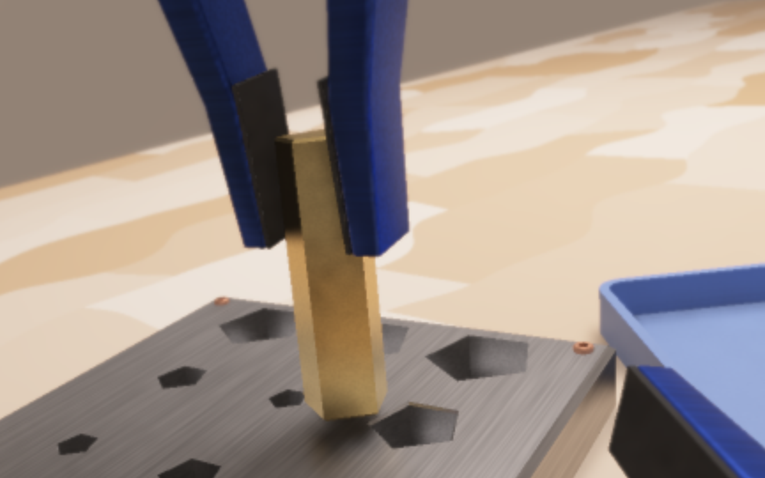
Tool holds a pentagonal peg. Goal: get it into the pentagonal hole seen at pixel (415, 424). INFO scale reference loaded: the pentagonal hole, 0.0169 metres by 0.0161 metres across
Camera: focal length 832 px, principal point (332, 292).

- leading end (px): (347, 404)
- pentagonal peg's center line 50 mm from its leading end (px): (320, 147)
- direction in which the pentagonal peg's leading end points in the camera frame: [0.10, 0.96, 0.27]
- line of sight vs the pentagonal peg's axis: 66°
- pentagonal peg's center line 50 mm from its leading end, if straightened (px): (316, 151)
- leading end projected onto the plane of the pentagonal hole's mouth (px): (349, 419)
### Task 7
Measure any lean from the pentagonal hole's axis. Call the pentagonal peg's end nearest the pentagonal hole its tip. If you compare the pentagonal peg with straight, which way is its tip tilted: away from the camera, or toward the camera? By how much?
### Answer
Toward the camera, 4 degrees
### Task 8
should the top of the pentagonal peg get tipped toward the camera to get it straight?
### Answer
yes
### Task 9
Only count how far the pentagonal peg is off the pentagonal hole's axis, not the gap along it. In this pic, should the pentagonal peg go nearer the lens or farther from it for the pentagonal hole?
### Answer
Nearer
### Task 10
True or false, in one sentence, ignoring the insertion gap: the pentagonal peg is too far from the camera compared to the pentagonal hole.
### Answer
True, it is too far from the camera.
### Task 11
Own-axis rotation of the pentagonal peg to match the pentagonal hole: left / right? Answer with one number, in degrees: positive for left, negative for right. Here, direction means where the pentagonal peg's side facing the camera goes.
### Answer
1
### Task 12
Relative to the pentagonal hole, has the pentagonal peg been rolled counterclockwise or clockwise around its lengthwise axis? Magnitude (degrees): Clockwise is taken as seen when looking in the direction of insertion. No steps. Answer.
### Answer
counterclockwise, 1°
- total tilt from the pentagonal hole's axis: 4°
